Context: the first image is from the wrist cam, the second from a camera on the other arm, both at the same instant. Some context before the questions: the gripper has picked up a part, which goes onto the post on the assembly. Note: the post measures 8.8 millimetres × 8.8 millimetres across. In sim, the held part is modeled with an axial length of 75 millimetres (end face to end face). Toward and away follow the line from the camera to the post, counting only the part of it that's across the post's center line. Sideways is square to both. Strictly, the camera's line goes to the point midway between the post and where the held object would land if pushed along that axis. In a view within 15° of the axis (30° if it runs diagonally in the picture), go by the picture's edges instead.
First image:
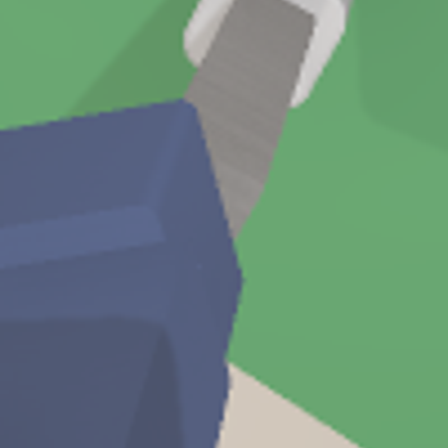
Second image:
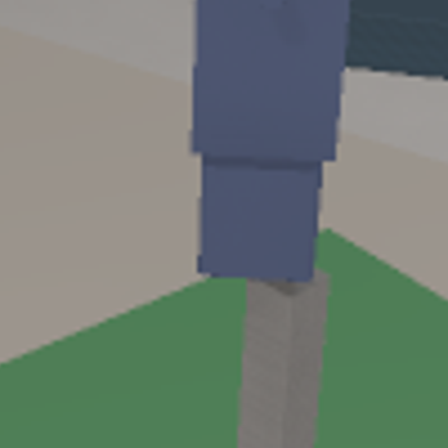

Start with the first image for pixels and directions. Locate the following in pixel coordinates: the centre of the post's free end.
(190, 204)
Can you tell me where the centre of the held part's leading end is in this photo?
(117, 213)
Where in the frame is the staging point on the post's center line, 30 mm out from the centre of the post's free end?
(116, 380)
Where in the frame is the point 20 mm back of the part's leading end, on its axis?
(63, 343)
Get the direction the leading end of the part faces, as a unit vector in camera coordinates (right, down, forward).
[0.00, -0.51, 0.86]
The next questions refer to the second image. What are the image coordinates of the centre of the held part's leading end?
(256, 247)
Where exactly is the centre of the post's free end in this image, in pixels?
(288, 274)
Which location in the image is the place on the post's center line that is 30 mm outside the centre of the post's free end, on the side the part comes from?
(303, 89)
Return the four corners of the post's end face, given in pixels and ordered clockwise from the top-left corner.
(246, 273), (286, 252), (331, 275), (291, 297)
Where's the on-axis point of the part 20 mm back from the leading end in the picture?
(264, 129)
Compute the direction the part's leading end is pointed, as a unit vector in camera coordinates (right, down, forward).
[0.01, 0.79, 0.61]
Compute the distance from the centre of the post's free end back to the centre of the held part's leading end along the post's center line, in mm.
3.5
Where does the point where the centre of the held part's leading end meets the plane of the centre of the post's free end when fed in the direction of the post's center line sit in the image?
(255, 267)
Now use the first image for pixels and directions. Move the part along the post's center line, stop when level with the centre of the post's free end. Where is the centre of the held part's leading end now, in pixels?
(126, 197)
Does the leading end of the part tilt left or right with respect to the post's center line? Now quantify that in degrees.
2° left
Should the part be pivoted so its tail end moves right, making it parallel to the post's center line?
No
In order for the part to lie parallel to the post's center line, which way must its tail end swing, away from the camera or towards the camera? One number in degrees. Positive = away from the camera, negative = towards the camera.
-3
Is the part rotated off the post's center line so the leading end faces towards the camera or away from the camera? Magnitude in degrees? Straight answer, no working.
3° towards
